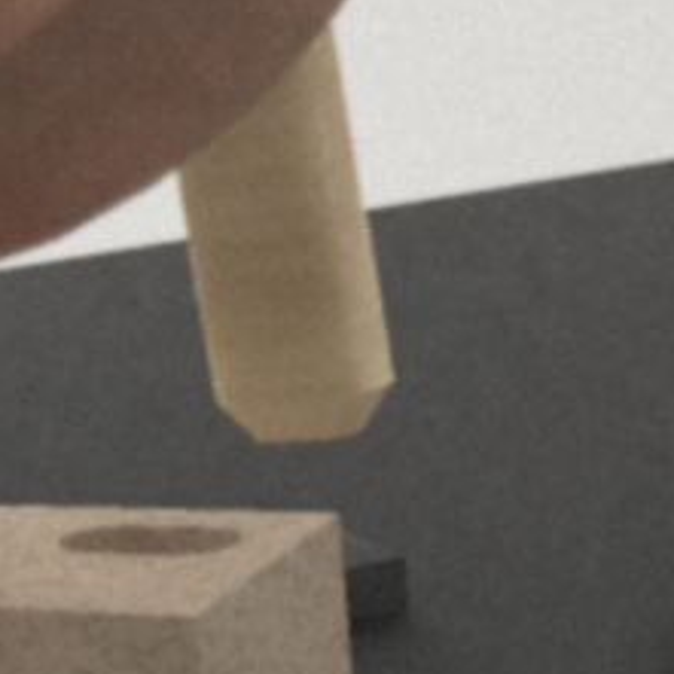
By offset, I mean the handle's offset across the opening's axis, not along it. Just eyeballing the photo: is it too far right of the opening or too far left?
It's too far right.

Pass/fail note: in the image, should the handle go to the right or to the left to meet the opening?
To the left

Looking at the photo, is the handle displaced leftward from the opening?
No

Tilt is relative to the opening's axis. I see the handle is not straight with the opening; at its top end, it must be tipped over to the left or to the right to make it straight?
It must be tipped to the right.

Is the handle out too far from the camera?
No

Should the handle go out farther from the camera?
Yes
